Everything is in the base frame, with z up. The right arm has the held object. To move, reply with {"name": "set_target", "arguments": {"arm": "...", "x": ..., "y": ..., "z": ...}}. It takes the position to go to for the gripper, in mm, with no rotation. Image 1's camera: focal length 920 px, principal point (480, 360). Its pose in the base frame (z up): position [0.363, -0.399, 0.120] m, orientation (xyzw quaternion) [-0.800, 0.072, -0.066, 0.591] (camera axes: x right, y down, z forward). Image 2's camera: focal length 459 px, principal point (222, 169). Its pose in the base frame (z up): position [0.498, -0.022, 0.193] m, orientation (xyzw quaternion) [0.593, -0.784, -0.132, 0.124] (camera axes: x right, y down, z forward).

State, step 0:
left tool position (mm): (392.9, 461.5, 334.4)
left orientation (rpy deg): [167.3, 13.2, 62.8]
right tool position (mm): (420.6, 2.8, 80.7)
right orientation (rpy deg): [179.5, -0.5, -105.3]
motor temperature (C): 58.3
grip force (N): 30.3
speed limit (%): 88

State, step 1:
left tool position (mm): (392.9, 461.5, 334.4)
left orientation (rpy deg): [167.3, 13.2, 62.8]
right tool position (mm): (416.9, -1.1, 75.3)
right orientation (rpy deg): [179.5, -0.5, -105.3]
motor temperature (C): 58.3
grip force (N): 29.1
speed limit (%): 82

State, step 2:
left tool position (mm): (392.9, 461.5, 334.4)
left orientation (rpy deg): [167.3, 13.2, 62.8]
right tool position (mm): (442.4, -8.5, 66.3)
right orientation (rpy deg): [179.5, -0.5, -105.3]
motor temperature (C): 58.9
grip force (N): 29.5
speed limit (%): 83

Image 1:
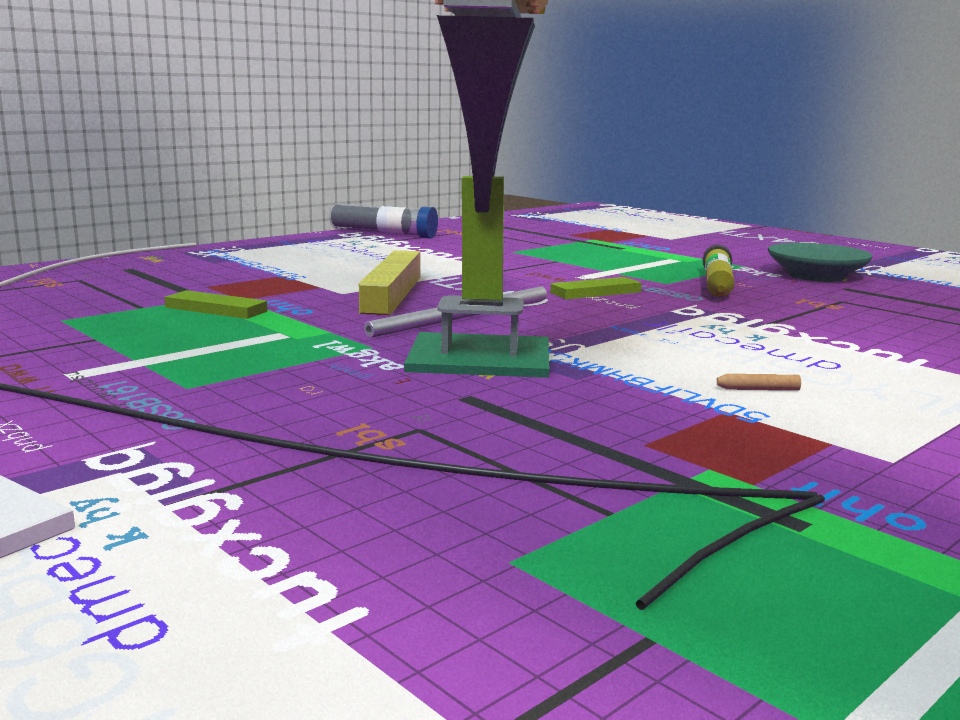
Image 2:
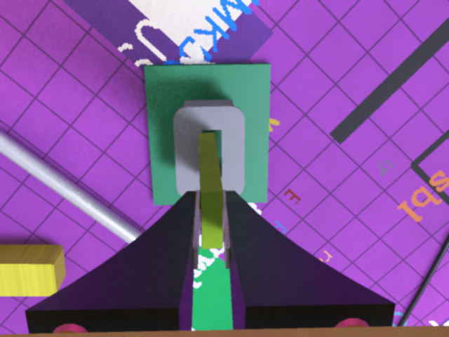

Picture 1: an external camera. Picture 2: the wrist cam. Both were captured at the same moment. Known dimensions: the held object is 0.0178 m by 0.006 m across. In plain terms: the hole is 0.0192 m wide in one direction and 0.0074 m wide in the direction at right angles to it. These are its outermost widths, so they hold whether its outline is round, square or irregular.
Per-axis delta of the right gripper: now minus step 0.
(21.8, -11.3, -14.4)
